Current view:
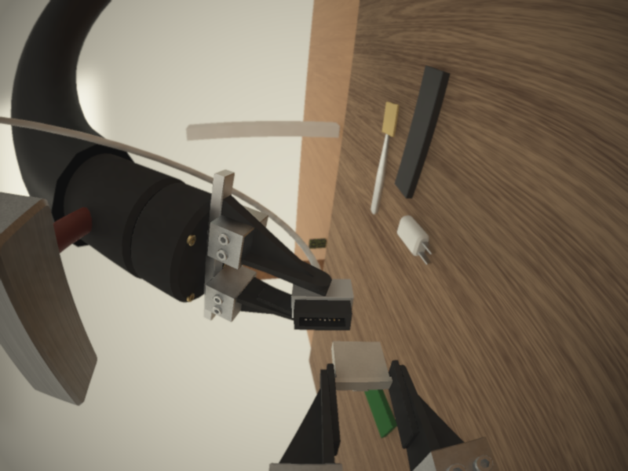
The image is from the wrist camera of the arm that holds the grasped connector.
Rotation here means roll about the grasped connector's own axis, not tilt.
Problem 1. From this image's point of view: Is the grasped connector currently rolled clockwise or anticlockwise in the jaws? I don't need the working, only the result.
Clockwise
